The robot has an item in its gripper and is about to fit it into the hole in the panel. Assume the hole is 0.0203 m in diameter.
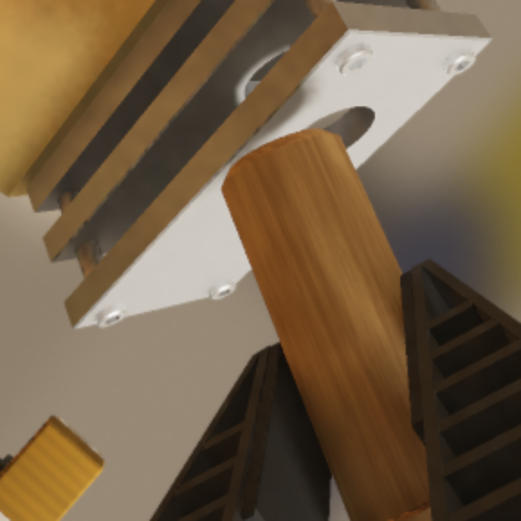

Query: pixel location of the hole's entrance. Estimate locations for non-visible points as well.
(326, 139)
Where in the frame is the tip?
(277, 152)
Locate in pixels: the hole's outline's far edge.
(334, 156)
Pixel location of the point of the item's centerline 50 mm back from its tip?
(415, 480)
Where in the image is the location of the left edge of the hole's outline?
(277, 165)
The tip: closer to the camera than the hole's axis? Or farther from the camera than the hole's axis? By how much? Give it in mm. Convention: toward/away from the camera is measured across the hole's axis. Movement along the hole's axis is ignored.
closer, 23.7 mm
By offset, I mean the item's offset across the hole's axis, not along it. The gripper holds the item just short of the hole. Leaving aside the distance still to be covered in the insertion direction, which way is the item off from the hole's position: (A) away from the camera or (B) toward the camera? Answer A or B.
B
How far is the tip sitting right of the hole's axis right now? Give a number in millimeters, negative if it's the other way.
-8.5
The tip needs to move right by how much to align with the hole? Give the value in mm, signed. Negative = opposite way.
+8.5
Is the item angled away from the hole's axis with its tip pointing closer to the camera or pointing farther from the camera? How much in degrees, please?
closer, 8°
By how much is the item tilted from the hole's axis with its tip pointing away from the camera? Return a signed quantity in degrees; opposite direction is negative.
-8
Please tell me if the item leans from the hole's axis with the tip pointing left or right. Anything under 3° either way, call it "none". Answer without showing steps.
right
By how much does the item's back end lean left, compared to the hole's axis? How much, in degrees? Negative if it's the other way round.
+4
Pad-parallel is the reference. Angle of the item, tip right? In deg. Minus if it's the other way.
+2
